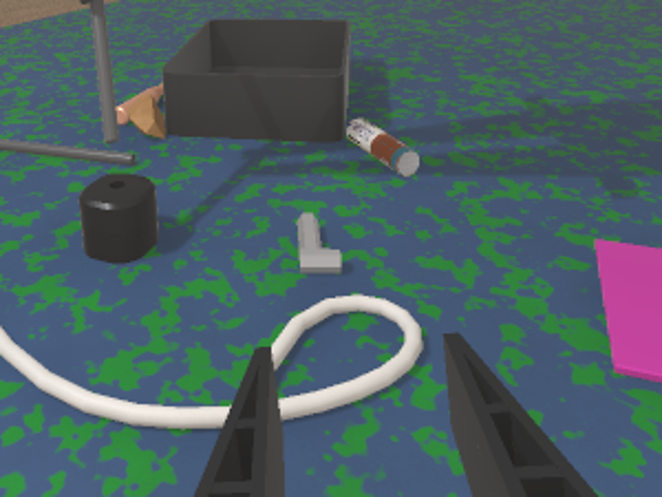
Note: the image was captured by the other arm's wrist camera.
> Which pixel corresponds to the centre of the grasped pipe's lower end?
(112, 141)
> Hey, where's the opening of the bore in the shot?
(117, 184)
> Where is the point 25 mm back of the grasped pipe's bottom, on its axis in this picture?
(105, 84)
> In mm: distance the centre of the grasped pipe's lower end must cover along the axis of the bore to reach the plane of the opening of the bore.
19.9 mm
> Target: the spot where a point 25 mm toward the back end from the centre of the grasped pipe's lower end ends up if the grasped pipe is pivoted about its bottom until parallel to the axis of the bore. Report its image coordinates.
(107, 85)
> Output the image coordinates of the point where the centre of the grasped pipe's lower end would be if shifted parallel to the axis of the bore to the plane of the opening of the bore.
(115, 184)
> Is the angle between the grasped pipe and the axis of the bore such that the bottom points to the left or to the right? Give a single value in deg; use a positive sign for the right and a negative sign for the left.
+1
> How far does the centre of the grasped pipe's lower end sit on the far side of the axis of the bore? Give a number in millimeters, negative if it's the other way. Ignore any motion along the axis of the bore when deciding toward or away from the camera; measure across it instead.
+0.3
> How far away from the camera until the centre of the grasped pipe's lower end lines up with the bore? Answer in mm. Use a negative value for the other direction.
-0.3
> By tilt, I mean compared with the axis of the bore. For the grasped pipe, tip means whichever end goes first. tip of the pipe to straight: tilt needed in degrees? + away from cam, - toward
+34°
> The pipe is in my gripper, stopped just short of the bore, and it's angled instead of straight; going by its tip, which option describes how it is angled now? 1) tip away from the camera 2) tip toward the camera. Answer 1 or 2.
2
